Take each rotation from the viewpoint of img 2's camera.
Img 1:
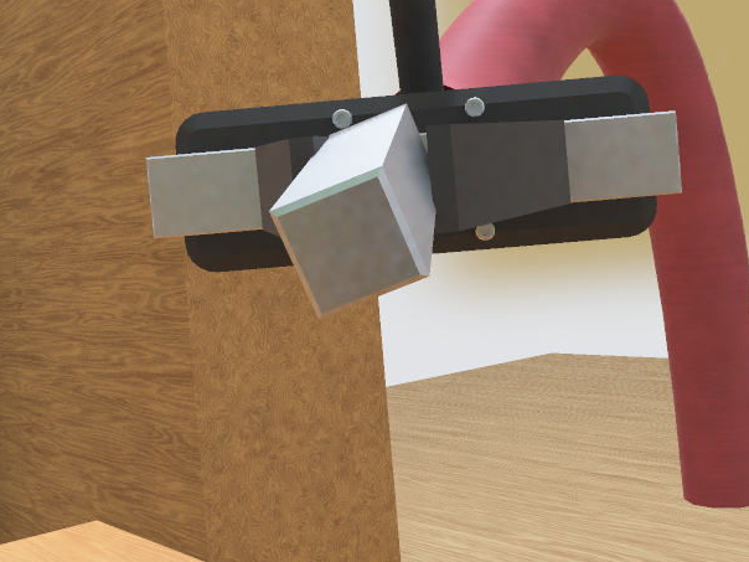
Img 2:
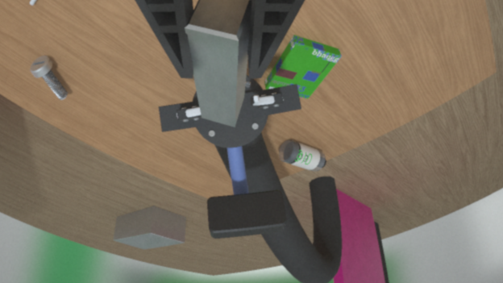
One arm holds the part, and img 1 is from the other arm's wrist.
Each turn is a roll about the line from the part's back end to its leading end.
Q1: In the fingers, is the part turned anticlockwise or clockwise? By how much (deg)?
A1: 17° clockwise
